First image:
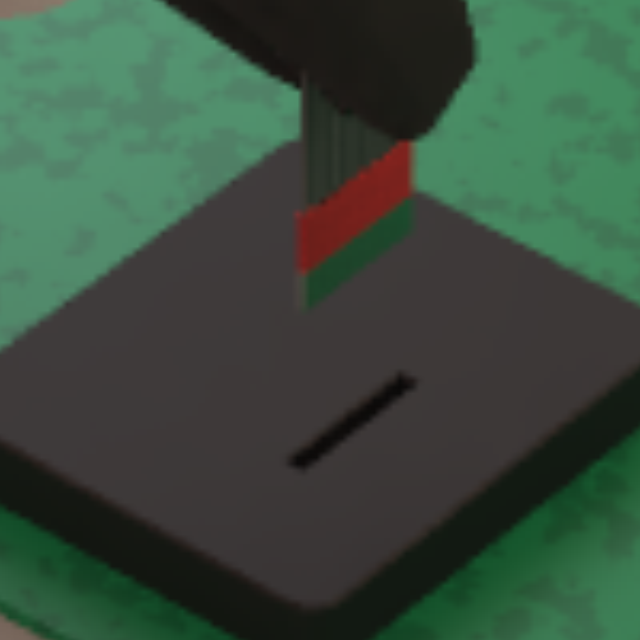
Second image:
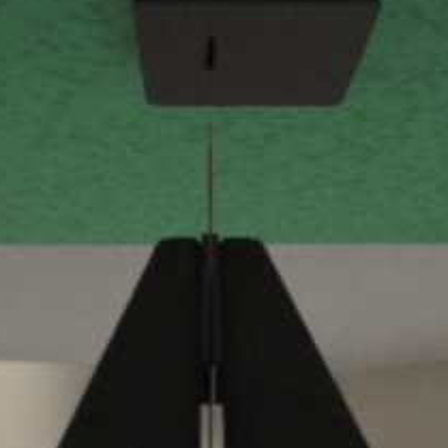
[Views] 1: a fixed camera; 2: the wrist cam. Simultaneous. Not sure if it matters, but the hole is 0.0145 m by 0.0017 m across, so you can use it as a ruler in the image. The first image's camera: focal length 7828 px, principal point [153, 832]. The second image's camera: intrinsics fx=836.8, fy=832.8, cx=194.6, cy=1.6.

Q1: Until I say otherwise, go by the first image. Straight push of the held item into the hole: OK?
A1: Yes. It's lined up and straight, so slide it straight in.
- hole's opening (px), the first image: [351, 420]
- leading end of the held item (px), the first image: [355, 270]
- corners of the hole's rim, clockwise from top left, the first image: [286, 460], [399, 373], [415, 382], [302, 468]
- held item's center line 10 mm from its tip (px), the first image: [355, 174]
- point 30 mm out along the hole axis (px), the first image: [351, 134]
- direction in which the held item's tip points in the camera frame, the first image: [0.01, 0.73, 0.68]
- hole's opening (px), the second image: [210, 54]
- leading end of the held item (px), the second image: [210, 135]
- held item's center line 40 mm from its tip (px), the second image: [210, 377]
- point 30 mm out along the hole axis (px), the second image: [211, 212]
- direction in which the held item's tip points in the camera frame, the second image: [0.01, -0.88, 0.47]
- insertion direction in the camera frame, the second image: [0.00, -0.88, 0.47]
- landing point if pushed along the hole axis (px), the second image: [209, 54]
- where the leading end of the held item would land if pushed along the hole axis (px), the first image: [354, 421]
